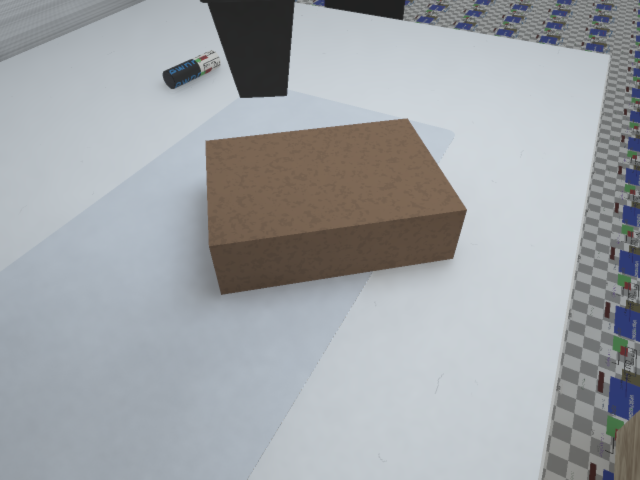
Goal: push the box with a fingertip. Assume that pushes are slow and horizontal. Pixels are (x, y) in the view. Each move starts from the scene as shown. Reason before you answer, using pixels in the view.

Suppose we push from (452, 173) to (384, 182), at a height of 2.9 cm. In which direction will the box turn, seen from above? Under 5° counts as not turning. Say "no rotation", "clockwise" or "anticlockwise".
Center of mass: (324, 197)
Looking along the push, its line passes 0.1 cm right of the center of mass.
That leaves almost no lever to turn it.
Answer: no rotation

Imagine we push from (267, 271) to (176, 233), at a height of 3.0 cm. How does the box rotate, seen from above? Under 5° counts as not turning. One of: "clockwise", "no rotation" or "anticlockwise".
Center of mass: (324, 197)
Looking along the push, its line passes 8.7 cm left of the center of mass.
Pushing on the left turns it clockwise.
Answer: clockwise

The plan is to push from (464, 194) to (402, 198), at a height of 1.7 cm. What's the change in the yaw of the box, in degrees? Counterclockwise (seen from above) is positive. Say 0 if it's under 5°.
Center of mass: (324, 197)
The line of the push goes through the center of mass.
That leaves almost no lever to turn it.
Answer: 0
